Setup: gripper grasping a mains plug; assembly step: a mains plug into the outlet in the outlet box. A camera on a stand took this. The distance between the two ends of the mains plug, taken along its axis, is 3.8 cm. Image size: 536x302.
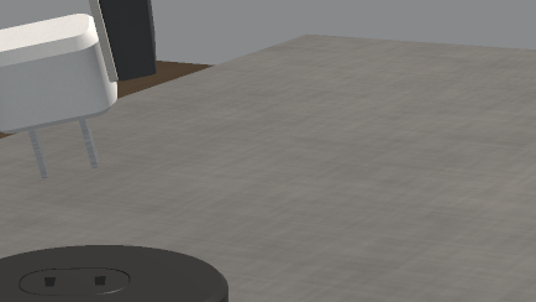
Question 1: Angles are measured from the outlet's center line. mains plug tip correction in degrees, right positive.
-12
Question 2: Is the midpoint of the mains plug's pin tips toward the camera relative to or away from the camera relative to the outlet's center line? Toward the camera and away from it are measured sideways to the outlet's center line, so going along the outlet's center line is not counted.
Away
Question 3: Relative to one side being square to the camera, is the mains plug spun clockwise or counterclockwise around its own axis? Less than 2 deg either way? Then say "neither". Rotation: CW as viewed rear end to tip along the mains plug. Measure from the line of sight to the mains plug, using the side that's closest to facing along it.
Clockwise
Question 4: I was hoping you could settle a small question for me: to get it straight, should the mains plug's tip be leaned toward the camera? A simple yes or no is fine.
Yes
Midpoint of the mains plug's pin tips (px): (70, 166)
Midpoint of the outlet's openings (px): (74, 281)
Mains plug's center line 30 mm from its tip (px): (40, 62)
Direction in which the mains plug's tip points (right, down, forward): [0.23, 0.79, 0.57]
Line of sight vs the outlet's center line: 73 deg
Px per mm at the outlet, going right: 4.0
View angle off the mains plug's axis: 59 deg
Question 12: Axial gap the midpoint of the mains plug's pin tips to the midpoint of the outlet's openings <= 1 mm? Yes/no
No
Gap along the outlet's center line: 29 mm
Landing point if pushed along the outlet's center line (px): (74, 277)
